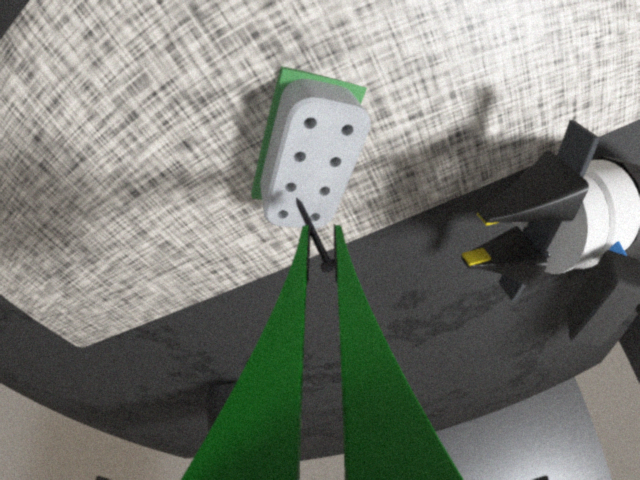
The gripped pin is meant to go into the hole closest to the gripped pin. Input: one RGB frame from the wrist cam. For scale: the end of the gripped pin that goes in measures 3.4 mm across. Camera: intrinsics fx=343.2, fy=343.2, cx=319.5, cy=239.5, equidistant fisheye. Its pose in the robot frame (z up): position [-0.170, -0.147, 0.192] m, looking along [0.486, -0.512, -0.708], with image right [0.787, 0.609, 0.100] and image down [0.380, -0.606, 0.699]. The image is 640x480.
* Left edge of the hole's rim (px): (284, 188)
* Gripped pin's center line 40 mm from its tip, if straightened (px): (310, 256)
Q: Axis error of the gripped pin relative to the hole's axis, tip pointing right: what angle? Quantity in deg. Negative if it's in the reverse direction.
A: -8
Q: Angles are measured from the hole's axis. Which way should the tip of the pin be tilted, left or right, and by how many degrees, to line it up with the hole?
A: Right, 8 degrees
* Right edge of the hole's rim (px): (296, 185)
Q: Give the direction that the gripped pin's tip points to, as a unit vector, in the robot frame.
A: [-0.22, -0.11, -0.97]
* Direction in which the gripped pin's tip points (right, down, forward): [-0.34, -0.70, 0.64]
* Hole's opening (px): (290, 187)
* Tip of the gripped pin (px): (296, 197)
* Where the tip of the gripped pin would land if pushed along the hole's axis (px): (294, 187)
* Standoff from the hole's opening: 8.3 mm
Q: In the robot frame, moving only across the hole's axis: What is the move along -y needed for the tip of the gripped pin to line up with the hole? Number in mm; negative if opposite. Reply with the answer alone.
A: 0.5
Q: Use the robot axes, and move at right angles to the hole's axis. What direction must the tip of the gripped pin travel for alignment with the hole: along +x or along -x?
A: -x
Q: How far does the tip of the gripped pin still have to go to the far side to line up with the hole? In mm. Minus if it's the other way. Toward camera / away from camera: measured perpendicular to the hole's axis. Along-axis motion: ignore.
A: -0.9
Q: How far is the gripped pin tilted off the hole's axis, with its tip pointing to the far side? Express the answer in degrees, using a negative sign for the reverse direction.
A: -2
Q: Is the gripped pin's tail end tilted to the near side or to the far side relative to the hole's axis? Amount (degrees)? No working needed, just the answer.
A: Far side, 2 degrees
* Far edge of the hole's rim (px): (291, 191)
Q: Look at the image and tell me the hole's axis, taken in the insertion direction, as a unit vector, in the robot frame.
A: [-0.10, -0.04, -0.99]
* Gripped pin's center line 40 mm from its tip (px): (323, 255)
